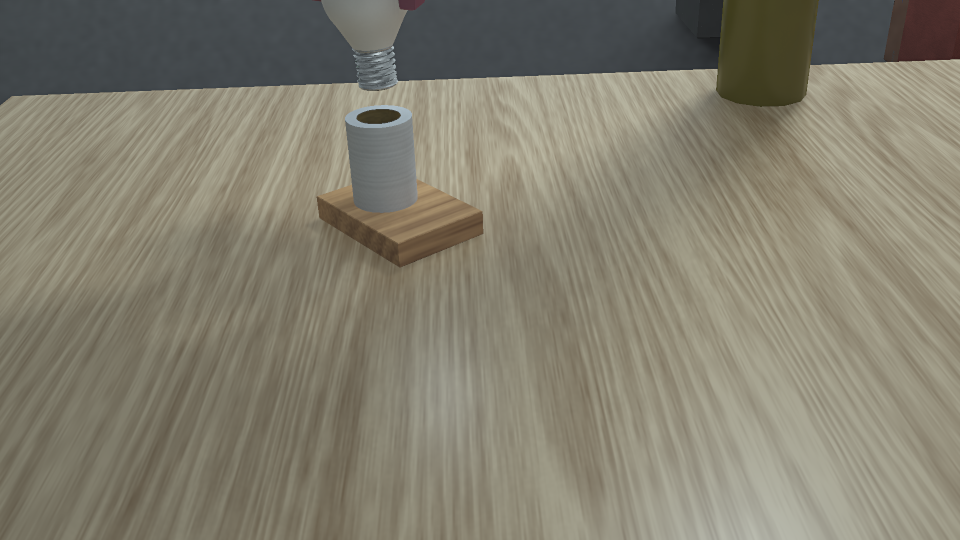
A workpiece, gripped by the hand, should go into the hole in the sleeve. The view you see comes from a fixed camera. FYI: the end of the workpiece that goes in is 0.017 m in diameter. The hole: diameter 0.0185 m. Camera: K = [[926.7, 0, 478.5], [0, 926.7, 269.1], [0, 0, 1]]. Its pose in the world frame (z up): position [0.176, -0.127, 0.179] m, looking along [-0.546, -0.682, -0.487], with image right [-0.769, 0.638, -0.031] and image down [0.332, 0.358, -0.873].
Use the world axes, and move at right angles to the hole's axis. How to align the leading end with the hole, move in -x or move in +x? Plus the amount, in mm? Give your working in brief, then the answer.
Move right ≈ -1.0 mm, along [-0.84, 0.54, 0.00]
Move away from the camera ≈ -6.7 mm, along [-0.54, -0.84, 0.00]
x: -1.0 × -0.84 + -6.7 × -0.54 = 4.5 mm
Answer: +x, 4.5 mm

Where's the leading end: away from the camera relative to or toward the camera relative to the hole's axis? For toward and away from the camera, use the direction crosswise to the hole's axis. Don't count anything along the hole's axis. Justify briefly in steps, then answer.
Leading end at [378, 84], hole at [378, 116]
Gap along the axis ≈ 11.2 mm
Pushed straight in, it lands at [380, 110]
Its miss has a component of 5.4 px away from the camera
Scale that way ≈ 0.8 px/mm
Offset = 5.4 / 0.8 = 6.8 mm
Answer: away

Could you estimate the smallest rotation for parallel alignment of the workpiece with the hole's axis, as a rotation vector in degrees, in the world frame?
[-1, -2, 0]

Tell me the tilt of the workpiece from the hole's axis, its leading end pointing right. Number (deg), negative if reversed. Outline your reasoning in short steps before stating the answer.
Leading end at [378, 84]
30 mm back along its center line: [368, 12]
If it were straight, that would be at [372, 12]
The difference has a component of 3.6 px left
At about 2.51 px/mm, that's 3.6 / 2.51 = 1.4 mm
Its upper end leans asin(1.4 / 30) = 3° that way, so its leading end points right
Answer: 3

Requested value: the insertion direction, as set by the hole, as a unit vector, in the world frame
[0.00, 0.00, -1.00]

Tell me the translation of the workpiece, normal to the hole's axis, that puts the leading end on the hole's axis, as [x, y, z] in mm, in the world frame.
[4.5, 5.1, 0.0]

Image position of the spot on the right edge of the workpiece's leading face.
[396, 82]

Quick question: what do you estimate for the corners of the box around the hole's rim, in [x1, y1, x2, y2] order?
[356, 108, 400, 124]

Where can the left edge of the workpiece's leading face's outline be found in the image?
[359, 87]

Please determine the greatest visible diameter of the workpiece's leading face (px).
37 px

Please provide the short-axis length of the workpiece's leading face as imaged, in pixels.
11 px

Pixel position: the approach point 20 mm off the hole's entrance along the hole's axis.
[374, 69]
